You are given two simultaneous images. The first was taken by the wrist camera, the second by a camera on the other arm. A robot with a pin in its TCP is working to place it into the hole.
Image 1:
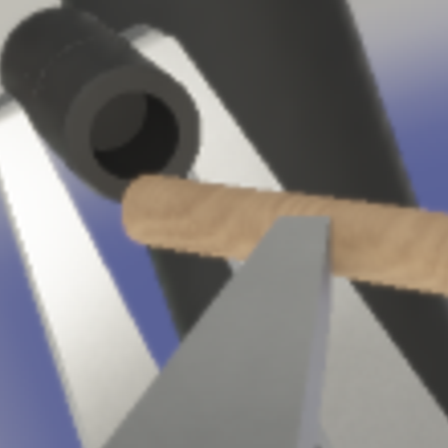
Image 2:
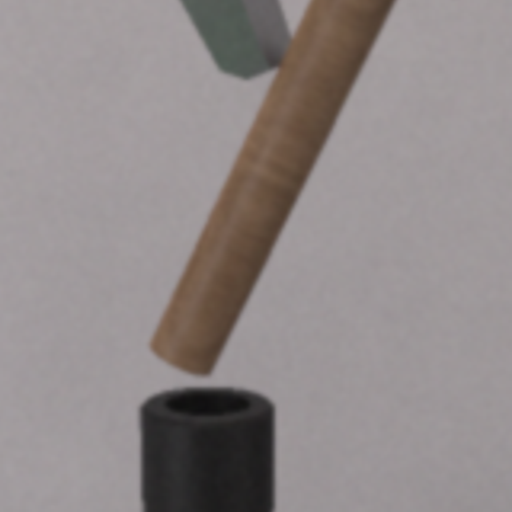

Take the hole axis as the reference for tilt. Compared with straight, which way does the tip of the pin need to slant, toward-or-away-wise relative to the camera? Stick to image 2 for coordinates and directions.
Toward the camera

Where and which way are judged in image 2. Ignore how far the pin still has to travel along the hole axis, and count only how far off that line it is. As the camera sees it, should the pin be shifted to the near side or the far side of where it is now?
the far side

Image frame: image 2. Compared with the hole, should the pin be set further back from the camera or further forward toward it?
Further back

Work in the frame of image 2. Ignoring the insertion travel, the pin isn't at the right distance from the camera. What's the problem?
It's too close to the camera.

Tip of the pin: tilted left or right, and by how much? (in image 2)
Left by 25°

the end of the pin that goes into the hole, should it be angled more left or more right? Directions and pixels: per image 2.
right

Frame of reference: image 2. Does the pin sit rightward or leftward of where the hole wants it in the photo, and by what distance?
Leftward, 2 mm

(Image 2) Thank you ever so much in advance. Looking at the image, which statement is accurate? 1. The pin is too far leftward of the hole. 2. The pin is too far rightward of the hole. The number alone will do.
1
